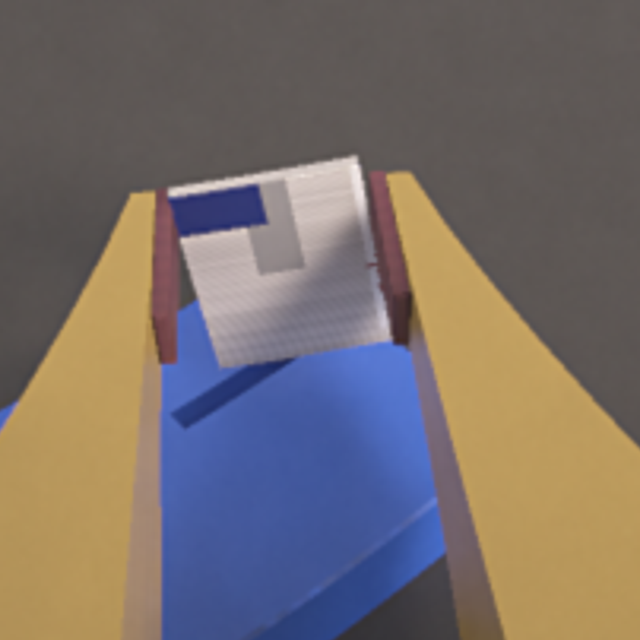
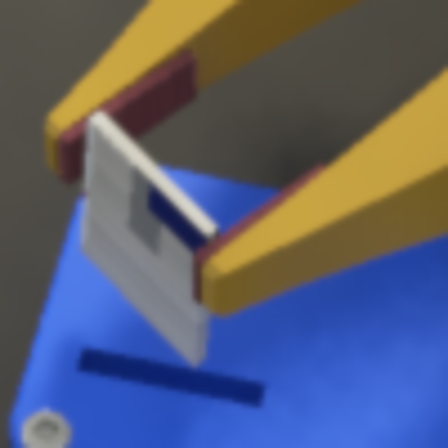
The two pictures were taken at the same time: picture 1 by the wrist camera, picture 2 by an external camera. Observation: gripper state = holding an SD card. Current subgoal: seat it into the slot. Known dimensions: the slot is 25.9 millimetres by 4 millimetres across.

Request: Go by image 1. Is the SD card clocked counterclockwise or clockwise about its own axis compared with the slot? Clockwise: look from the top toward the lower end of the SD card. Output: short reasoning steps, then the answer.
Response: Across its lower end, its midline runs from (220, 364) to (390, 335)
Matched to the slot, that would run from (237, 397) to (368, 305)
So it's rolled about 36° clockwise
Final answer: clockwise
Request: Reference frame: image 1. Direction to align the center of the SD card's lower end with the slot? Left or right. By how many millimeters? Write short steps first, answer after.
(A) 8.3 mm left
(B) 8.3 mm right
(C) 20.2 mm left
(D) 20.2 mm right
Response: Lower end at (305, 350), slot at (250, 376)
Gap along the axis ≈ 6.0 mm
Pushed straight in, it lands at (309, 378)
Its miss has a component of 58.1 px right
Scale that way ≈ 7.0 px/mm
Offset = 58.1 / 7.0 = 8.3 mm
Final answer: A
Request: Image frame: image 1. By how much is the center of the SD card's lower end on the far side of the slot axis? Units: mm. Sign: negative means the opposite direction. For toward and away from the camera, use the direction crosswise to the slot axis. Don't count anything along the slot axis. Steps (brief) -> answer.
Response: Image 1: lower end at (305, 350), slot at (250, 376)
Image 2: lower end at (141, 305), slot at (171, 377)
Let g be the gap along the axis, d the offset away from image 1's camera, and s the offset to the right in image 1
s ≈ 8.3 mm
In image 1 it looks 2.1 mm out along the axis: 0.68 g + 0.74 d - 0.03 s = 2.1
In image 2 it looks 9.5 mm out along the axis: 0.57 g - 0.59 d + 0.57 s = 9.5
Solving: g = 6.0 mm, d = -2.3 mm
Final answer: -2.3
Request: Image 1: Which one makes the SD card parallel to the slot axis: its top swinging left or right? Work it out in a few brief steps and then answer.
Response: Lower end at (305, 350)
30 mm back along its center line: (265, 189)
If it were straight, that would be at (282, 188)
The difference has a component of 16.7 px left
At about 8.04 px/mm, that's 16.7 / 8.04 = 2.1 mm
Its top leans asin(2.1 / 30) = 4° that way, so its lower end points right
Final answer: right
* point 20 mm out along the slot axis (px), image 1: (231, 278)
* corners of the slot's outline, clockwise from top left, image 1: (168, 413), (309, 325), (327, 338), (185, 429)
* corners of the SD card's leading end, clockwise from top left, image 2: (79, 251), (90, 243), (204, 359), (193, 368)
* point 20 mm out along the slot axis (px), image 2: (173, 289)
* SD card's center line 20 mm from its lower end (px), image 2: (148, 223)
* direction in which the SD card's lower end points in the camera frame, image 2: [-0.06, 0.70, 0.71]
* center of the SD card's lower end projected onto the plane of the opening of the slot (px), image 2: (141, 331)
